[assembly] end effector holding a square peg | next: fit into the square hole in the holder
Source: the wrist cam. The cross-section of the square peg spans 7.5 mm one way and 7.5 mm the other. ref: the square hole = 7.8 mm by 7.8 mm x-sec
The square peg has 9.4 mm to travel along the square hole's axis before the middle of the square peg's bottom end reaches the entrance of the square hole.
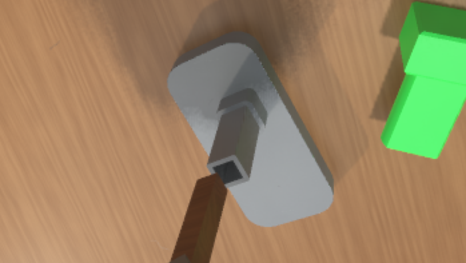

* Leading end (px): (212, 184)
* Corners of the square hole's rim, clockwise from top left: (212, 167), (232, 160), (243, 177), (222, 184)
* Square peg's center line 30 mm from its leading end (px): (196, 238)
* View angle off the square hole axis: 34°
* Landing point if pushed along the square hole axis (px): (216, 169)
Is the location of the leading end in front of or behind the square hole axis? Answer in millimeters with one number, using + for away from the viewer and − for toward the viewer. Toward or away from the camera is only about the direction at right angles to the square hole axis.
0
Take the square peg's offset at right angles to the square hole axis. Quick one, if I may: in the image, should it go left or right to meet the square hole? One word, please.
right
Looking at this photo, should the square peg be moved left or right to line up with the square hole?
It should be moved right.
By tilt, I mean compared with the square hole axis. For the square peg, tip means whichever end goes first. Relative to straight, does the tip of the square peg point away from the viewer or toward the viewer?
away
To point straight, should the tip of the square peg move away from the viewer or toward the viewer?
toward
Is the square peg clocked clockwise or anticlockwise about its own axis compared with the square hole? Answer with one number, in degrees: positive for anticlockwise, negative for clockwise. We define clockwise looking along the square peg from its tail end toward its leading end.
0
